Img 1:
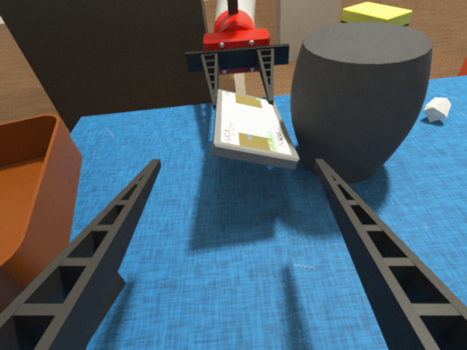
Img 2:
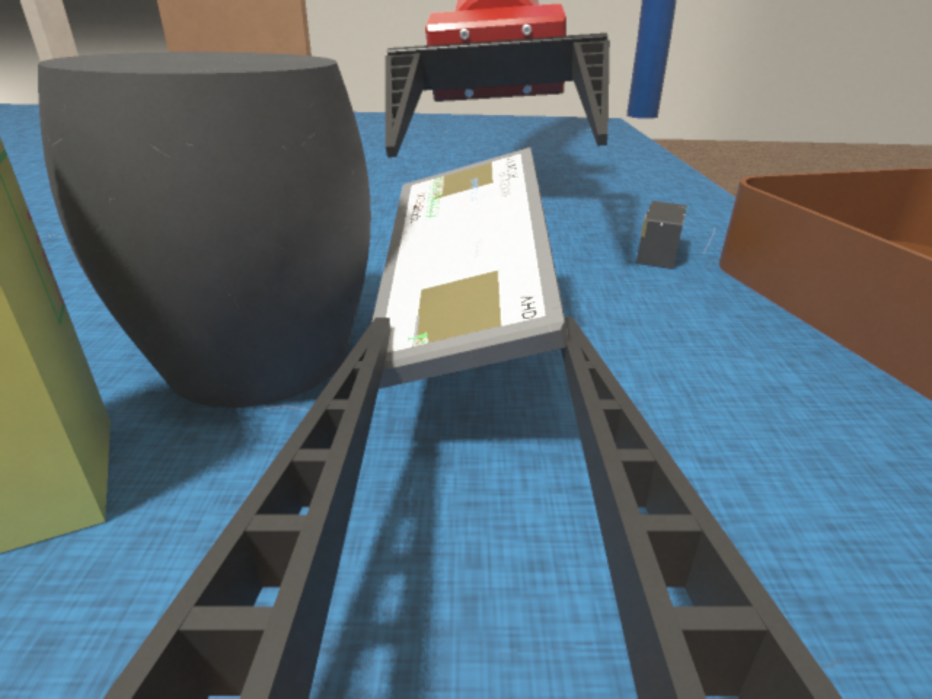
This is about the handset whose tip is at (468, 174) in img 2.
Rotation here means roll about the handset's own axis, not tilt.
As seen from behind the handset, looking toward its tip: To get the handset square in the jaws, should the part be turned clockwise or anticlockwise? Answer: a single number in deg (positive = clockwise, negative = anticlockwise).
17
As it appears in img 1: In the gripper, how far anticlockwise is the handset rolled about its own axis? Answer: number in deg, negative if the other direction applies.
-17
